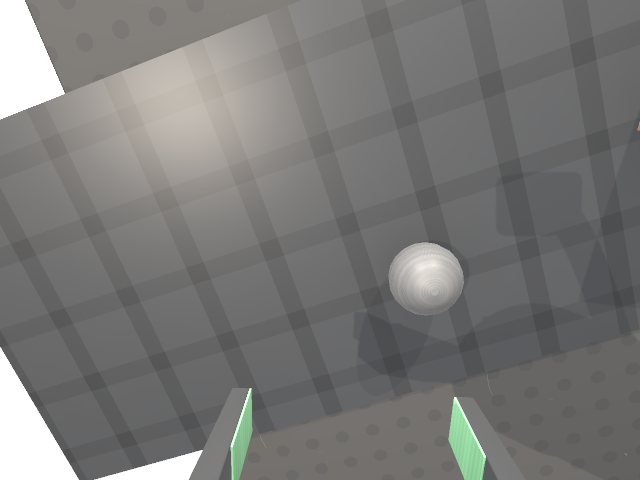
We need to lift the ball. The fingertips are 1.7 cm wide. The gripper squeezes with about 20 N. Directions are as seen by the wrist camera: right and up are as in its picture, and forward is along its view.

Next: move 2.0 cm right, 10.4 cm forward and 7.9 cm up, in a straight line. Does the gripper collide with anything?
Yes.

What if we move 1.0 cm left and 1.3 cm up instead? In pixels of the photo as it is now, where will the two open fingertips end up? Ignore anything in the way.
(220, 370) and (419, 378)

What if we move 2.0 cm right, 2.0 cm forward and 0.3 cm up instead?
(312, 379) and (484, 386)
